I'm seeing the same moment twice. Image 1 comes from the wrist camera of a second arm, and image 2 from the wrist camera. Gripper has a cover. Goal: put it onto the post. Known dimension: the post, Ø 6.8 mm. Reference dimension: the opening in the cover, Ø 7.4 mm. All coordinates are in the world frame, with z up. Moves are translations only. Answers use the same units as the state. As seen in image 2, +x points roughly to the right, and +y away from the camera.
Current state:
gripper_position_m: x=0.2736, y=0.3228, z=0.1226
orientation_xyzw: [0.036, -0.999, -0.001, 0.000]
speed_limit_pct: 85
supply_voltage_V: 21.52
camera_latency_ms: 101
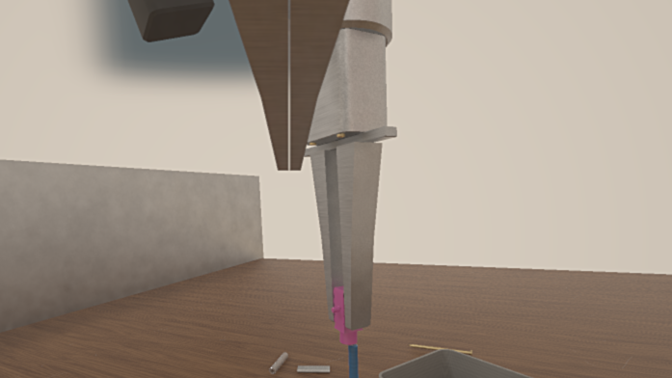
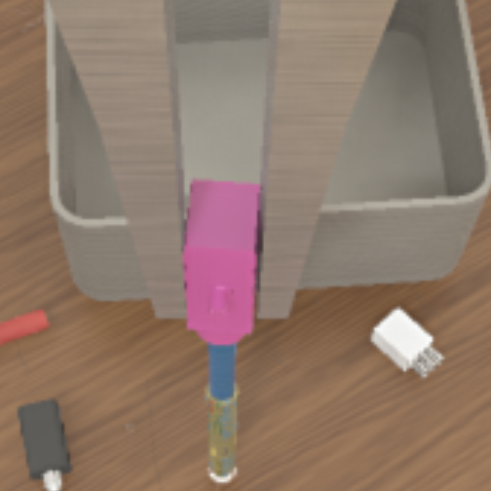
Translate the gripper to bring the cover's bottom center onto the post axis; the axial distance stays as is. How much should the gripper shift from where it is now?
x=-0.0002, y=0.0036, z=0.0000
